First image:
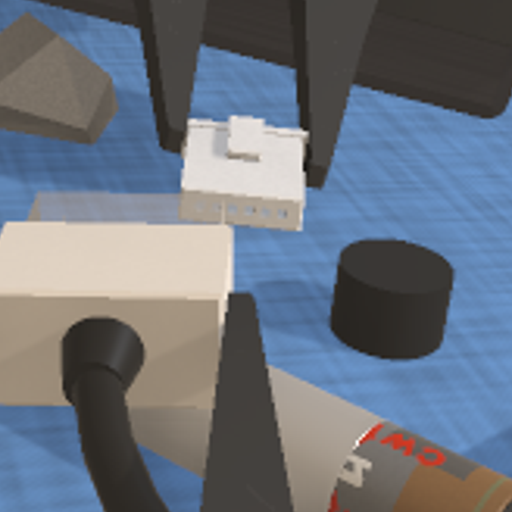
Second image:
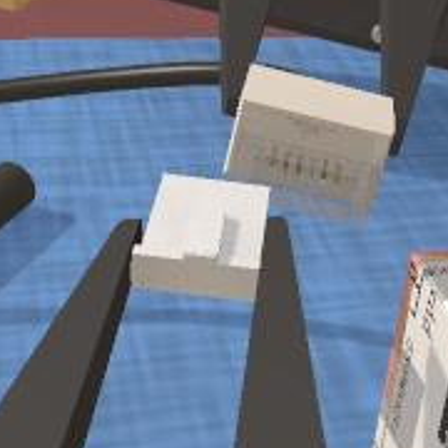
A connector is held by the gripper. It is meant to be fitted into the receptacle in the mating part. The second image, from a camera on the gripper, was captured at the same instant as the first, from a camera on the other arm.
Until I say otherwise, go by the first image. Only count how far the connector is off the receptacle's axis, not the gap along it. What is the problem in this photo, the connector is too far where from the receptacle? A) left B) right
B

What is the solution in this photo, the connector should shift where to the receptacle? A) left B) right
A

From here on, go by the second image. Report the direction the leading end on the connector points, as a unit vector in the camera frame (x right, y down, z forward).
[0.02, -0.41, 0.91]

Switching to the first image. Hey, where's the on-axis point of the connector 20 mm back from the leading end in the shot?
(244, 144)

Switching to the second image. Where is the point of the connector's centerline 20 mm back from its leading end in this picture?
(197, 273)

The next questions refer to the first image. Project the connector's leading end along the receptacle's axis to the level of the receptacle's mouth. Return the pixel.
(237, 243)

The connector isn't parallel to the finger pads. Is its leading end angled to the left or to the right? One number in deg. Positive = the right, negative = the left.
0

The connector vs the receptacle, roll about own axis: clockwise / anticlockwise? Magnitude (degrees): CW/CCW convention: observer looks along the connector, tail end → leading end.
anticlockwise, 6 degrees

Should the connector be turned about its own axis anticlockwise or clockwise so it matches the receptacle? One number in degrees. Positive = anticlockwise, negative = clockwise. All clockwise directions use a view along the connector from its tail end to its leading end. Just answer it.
-6

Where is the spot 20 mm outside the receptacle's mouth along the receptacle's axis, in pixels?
(152, 158)

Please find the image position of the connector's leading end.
(241, 210)

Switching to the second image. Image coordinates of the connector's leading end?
(215, 192)

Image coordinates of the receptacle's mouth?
(303, 181)

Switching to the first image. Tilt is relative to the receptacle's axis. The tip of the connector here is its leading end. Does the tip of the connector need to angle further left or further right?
Further left

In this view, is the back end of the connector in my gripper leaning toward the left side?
Yes

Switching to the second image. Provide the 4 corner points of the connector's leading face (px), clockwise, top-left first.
(164, 172), (270, 185), (266, 212), (161, 199)

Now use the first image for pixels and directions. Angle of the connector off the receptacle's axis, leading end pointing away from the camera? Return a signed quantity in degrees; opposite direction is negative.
-3

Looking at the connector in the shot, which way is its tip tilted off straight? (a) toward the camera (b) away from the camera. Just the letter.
a

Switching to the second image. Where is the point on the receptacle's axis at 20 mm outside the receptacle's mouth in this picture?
(293, 250)

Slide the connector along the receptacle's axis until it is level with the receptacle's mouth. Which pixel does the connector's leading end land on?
(223, 167)

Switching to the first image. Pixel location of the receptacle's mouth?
(133, 234)

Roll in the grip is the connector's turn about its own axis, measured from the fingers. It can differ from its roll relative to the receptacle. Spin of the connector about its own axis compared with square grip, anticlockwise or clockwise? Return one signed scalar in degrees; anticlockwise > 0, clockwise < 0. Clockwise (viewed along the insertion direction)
-9
